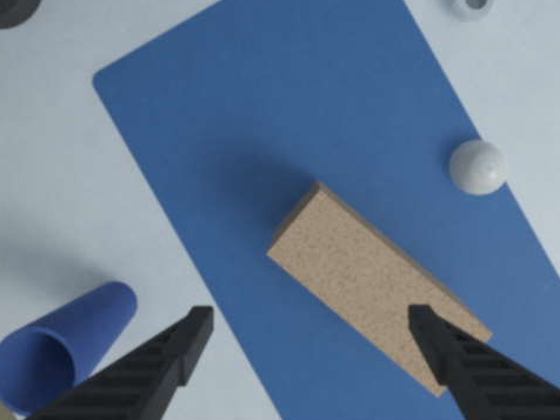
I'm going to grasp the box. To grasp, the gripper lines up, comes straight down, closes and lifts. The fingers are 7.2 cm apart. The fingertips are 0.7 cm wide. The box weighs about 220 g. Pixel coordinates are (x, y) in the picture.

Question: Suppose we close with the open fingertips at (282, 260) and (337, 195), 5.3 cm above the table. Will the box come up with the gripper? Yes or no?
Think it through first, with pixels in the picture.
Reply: Way in: clear.
The fingers overlap it by 2.3 cm from their tips.
Width at the pads: 6.5 cm
Once gripped, the pads press on it head-on.
Weight: about 220 g
Center of mass: (370, 276), 7.1 cm horizontally from the middle of where it's gripped
The pads can hold that.
Answer: Yes
